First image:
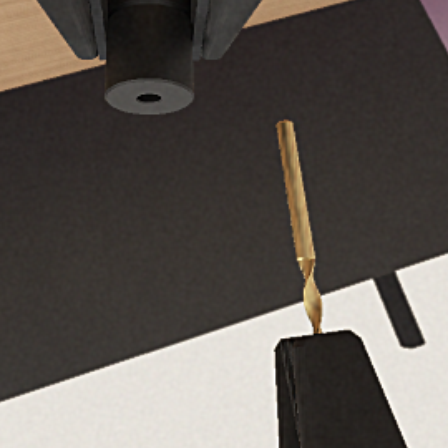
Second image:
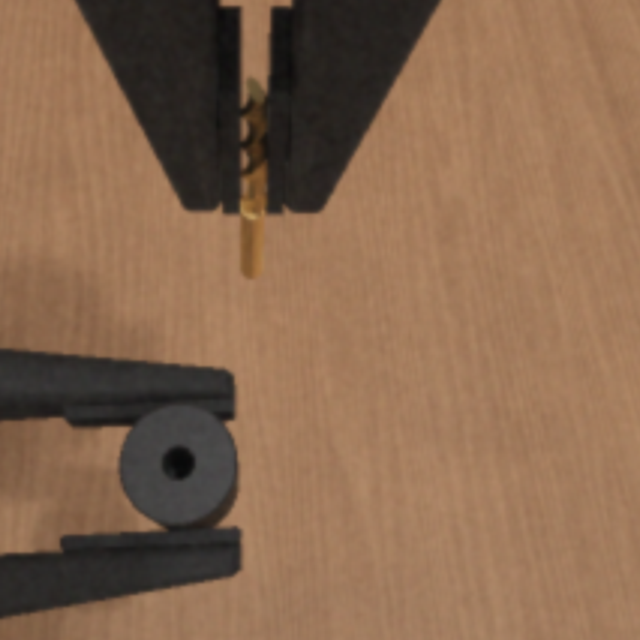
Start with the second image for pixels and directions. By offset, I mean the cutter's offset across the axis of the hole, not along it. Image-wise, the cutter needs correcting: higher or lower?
Lower
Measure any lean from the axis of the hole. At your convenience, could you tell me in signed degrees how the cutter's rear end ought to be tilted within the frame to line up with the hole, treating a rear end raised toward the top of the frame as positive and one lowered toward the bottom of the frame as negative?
-3°
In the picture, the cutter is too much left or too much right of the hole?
Too much right
